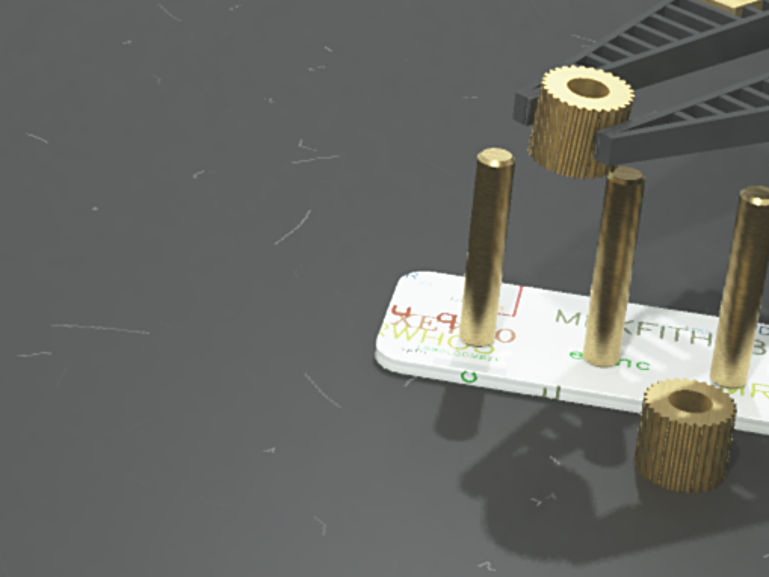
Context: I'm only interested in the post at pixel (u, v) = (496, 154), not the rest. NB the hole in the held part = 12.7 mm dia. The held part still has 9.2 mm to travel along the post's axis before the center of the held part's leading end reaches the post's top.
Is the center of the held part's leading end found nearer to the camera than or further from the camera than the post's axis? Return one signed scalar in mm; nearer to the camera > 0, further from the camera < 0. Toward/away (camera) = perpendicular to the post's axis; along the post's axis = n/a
+14.6
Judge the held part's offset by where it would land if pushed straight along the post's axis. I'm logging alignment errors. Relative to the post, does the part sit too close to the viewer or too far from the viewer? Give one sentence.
It sits too close to the viewer.
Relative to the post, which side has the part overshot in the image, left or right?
Right
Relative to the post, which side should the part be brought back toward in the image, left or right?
Left
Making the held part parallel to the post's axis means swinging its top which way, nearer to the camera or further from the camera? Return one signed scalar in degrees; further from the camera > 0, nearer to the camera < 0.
+4
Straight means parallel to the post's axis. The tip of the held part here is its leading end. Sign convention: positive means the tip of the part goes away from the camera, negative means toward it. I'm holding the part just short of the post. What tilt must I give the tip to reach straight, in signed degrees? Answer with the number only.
-4
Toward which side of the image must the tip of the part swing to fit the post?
Right
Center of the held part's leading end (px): (573, 156)
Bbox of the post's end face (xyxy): [482, 148, 511, 161]
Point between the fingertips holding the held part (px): (561, 128)
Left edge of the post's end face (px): (482, 153)
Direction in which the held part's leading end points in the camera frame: [-0.09, 0.85, 0.52]
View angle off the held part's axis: 61°
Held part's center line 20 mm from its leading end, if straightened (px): (581, 94)
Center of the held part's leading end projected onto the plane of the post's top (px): (569, 184)
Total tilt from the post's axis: 6°
